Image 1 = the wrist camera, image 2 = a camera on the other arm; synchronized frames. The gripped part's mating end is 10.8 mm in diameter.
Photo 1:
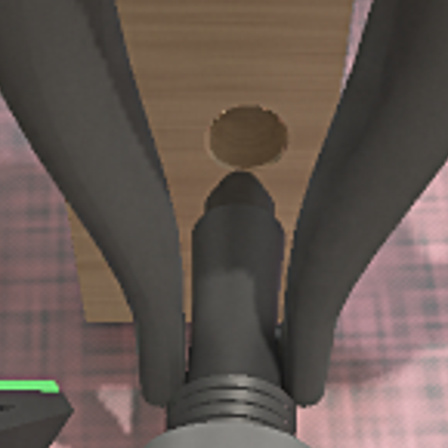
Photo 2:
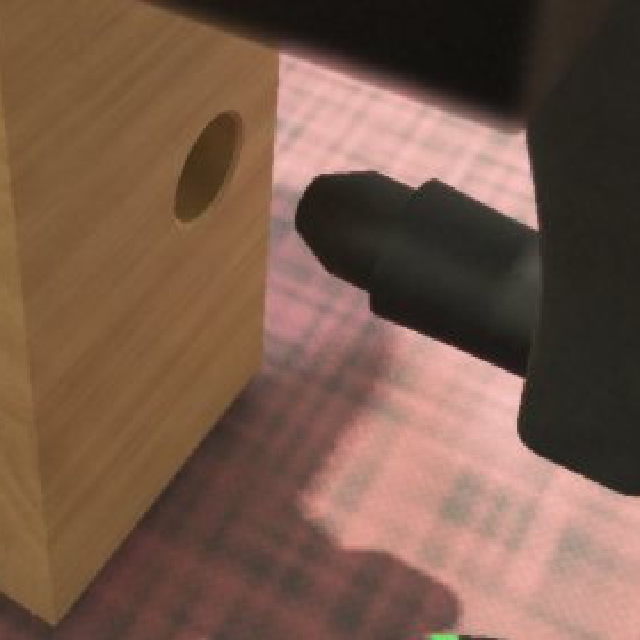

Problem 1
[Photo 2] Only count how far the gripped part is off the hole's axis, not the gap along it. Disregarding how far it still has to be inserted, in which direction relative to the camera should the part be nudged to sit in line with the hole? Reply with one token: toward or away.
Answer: away
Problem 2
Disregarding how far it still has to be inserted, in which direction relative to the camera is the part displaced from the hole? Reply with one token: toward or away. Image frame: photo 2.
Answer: toward
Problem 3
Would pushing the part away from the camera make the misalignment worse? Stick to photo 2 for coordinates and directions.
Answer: No
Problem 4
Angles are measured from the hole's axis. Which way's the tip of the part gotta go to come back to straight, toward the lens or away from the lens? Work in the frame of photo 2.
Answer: Toward
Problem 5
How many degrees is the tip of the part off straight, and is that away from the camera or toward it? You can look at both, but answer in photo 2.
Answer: 2°, away from the camera
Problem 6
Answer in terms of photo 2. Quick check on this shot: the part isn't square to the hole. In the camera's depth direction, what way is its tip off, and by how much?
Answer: Away from the camera, 2°
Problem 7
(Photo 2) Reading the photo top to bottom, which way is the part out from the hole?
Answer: Toward the top
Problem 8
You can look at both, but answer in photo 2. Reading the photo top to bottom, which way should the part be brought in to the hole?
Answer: Toward the bottom
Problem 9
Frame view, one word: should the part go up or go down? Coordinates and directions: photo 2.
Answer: down
